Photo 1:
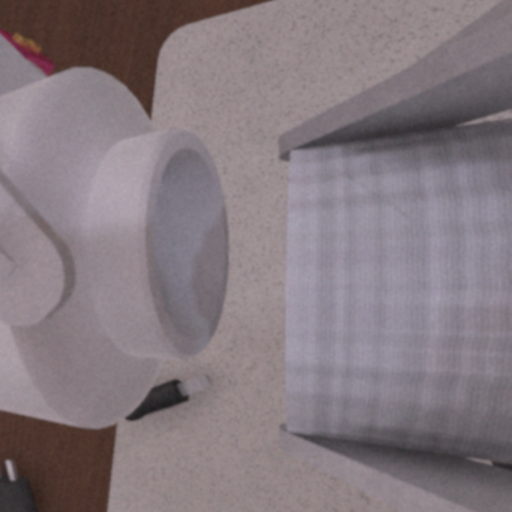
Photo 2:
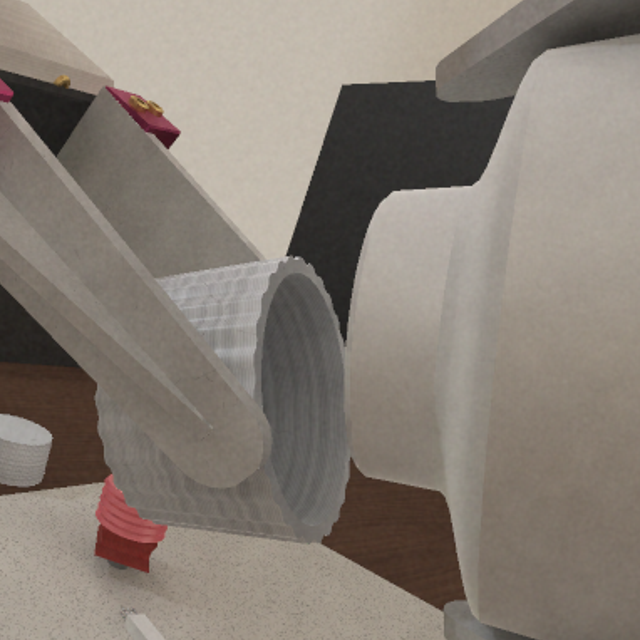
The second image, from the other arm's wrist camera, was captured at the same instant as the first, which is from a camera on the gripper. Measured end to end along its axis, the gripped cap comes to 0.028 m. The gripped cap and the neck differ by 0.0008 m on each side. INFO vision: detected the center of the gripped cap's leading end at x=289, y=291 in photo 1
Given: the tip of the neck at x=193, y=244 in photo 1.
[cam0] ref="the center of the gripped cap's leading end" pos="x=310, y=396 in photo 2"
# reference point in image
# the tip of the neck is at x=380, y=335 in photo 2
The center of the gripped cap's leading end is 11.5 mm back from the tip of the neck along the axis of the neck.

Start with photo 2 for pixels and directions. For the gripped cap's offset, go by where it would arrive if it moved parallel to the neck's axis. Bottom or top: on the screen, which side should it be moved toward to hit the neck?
top
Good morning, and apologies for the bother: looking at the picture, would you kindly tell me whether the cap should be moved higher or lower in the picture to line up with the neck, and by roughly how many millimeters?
Higher, by 11.0 mm
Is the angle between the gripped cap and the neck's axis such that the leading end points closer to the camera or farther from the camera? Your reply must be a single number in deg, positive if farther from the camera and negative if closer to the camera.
-2
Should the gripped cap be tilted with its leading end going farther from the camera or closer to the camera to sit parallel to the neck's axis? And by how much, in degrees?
2 degrees farther
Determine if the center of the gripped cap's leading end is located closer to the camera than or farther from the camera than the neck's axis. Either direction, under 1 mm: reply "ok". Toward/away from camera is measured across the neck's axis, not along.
farther
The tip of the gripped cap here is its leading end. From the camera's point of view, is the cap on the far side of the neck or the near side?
The far side
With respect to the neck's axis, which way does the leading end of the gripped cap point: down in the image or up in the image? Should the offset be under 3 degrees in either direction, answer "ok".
up
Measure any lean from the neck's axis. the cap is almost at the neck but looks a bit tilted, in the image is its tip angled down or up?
its tip is angled up.
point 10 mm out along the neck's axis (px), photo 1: x=260, y=239
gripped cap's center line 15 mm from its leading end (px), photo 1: x=408, y=291
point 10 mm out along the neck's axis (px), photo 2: x=308, y=330
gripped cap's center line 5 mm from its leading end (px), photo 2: x=280, y=397
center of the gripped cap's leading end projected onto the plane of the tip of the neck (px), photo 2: x=387, y=406
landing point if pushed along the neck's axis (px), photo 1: x=217, y=292
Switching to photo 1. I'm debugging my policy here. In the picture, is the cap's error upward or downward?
Downward
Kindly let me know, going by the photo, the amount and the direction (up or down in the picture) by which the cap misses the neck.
Down, 9.4 mm
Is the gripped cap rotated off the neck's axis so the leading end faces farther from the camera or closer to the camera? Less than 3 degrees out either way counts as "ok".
closer
